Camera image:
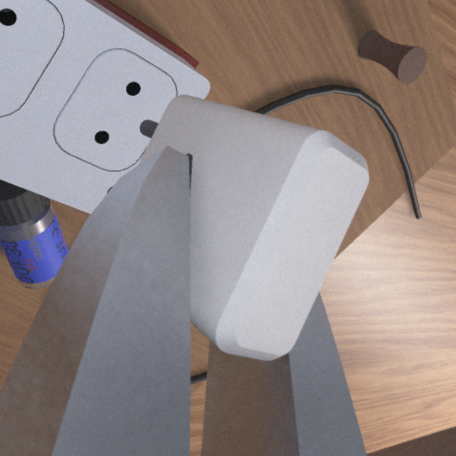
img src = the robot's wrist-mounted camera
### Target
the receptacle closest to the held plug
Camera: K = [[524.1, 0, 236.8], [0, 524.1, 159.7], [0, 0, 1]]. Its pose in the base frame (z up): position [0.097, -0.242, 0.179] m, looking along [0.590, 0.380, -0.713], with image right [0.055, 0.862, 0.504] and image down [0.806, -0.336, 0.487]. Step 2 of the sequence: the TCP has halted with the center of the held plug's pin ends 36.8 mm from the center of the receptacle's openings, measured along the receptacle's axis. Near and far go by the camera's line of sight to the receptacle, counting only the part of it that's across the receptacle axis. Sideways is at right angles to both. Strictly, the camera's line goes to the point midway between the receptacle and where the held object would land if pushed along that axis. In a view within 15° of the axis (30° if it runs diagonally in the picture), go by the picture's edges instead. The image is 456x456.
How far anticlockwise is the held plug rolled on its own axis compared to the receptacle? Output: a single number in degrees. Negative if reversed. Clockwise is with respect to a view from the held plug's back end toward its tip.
0
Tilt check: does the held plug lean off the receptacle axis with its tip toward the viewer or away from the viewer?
away
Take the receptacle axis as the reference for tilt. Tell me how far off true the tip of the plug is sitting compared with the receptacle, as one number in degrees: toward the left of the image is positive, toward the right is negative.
15°
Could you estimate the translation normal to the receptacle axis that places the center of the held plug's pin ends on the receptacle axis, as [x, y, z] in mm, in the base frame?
[2.4, 4.2, 0.7]
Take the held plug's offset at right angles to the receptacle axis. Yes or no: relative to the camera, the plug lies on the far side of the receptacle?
No
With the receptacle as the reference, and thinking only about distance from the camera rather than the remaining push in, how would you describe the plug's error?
Closer to the camera than the target
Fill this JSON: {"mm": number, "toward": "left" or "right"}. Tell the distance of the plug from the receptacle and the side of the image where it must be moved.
{"mm": 3.5, "toward": "right"}
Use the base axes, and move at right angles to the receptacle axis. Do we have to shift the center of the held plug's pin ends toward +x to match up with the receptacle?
yes
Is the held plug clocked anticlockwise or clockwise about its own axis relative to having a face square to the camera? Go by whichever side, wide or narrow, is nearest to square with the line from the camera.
anticlockwise
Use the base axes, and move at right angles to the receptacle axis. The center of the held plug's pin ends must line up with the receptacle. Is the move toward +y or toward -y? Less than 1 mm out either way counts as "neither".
+y
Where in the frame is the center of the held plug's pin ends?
[130, 160]
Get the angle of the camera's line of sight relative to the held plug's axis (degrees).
29
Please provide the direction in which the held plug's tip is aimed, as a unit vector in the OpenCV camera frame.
[-0.59, -0.23, 0.77]
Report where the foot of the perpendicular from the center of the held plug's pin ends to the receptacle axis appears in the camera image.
[147, 163]
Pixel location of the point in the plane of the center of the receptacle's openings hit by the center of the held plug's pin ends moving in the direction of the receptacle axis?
[102, 109]
